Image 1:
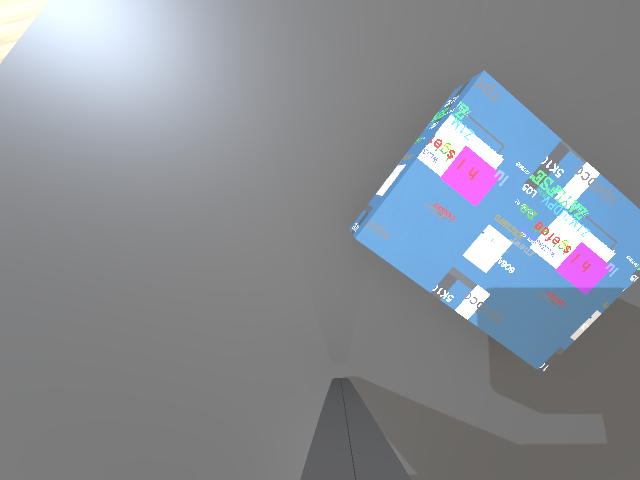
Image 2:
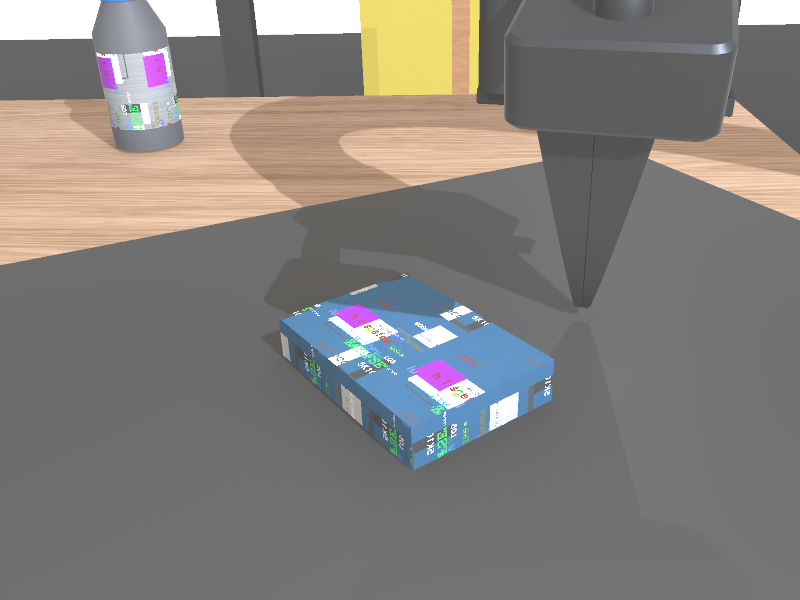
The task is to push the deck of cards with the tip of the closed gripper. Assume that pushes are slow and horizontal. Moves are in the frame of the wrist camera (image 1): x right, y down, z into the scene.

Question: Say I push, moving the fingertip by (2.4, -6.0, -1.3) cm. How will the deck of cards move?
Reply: It slides, and turns clockwise by about 20° (seen from above).
